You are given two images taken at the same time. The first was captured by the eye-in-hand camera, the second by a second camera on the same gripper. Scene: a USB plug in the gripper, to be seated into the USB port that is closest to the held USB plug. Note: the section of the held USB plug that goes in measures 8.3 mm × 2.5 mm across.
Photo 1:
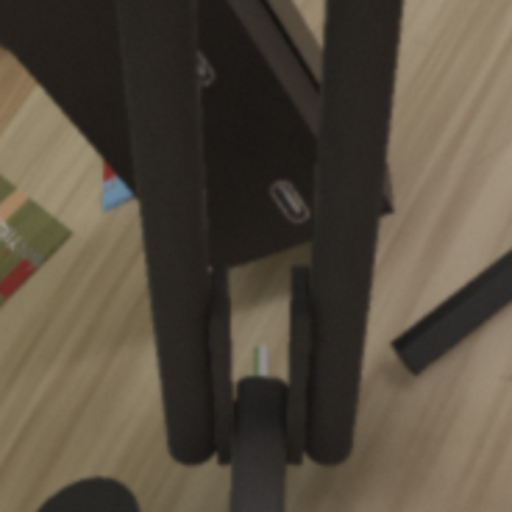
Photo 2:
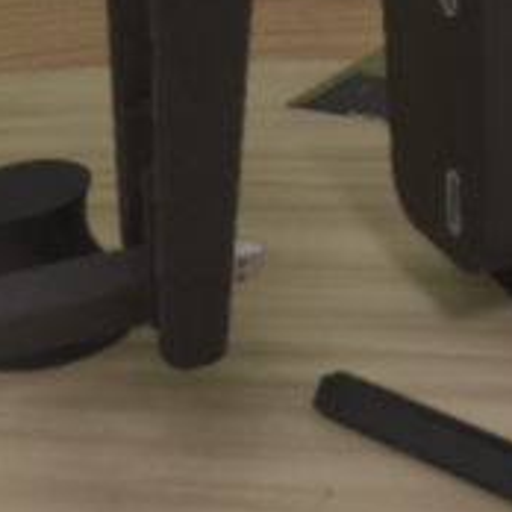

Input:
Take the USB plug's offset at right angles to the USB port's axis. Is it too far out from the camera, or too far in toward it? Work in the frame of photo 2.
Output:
Too far out from the camera, 10.5 mm.
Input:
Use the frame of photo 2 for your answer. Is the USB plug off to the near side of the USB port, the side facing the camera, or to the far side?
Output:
far
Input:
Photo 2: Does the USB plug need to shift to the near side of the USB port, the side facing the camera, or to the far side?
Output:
near
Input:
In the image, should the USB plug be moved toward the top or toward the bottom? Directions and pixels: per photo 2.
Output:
Top
